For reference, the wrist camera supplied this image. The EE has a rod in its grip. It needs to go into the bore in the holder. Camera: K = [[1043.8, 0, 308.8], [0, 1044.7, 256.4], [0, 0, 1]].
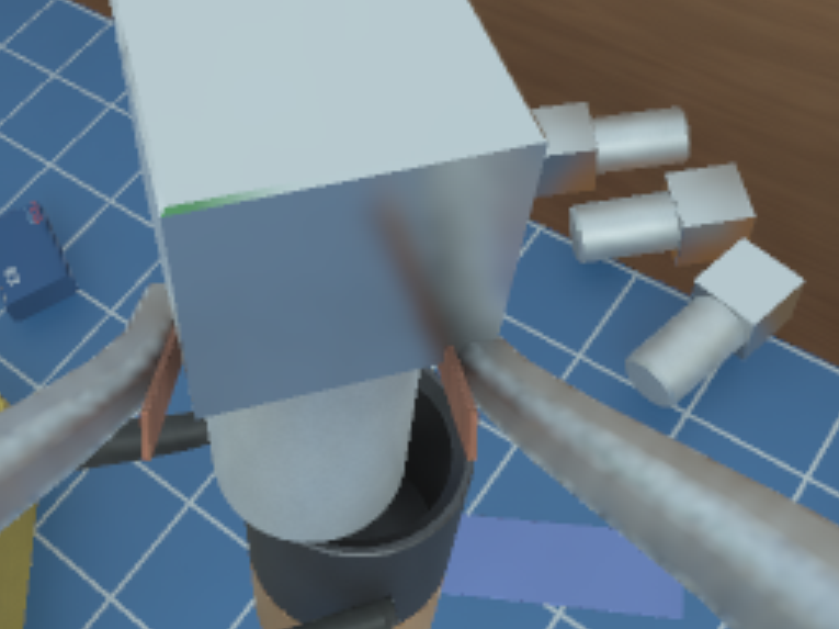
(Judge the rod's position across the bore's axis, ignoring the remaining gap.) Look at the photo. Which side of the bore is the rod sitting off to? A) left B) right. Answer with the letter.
A
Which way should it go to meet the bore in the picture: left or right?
Right
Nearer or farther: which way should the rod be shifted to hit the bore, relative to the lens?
Farther
